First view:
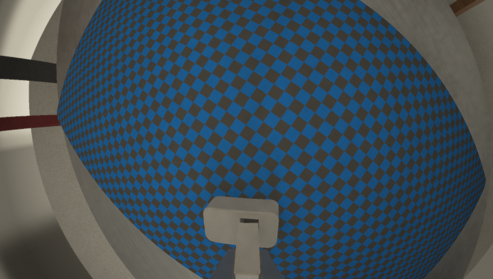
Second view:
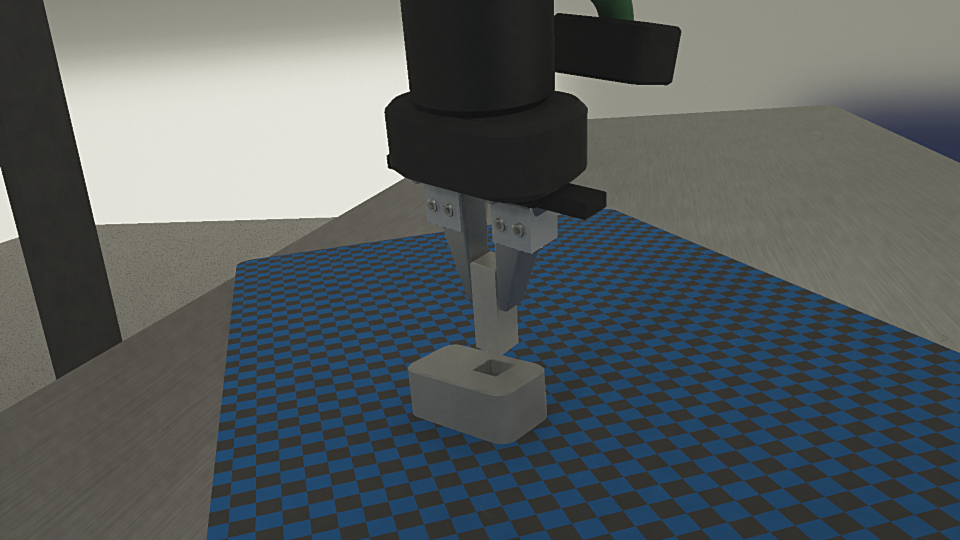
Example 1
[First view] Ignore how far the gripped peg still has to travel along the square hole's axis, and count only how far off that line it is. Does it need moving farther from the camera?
Yes.
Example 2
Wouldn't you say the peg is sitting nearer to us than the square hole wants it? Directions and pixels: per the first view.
Yes
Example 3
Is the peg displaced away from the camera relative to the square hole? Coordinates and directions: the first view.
No
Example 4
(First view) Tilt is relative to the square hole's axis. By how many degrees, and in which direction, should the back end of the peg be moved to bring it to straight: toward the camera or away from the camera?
6°, toward the camera
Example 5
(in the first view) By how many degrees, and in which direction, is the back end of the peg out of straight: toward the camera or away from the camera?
6°, away from the camera
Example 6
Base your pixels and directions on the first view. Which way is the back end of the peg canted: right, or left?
It's canted right.
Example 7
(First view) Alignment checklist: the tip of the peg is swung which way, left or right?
left
